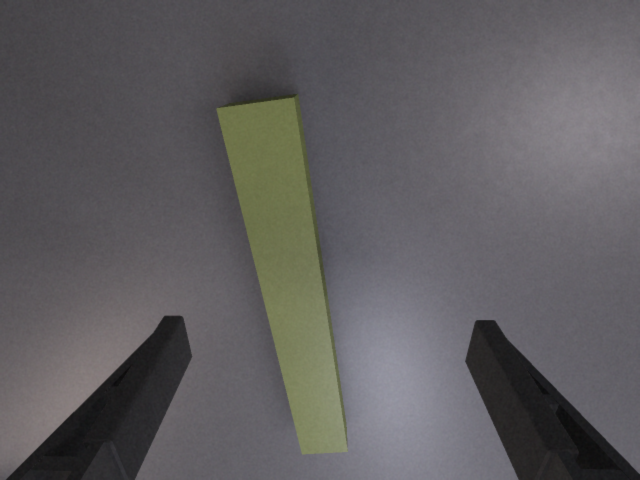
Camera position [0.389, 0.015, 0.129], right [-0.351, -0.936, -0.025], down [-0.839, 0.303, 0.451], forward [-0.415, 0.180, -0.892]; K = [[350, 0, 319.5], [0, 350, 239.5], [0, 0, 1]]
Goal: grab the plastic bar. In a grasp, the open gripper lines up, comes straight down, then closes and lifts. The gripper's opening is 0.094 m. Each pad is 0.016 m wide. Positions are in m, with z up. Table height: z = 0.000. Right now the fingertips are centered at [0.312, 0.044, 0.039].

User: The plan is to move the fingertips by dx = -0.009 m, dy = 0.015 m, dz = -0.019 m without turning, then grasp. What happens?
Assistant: The fingers miss it, and close on air.

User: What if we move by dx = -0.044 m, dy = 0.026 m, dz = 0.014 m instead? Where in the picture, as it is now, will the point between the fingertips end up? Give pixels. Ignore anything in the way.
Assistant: [300, 470]
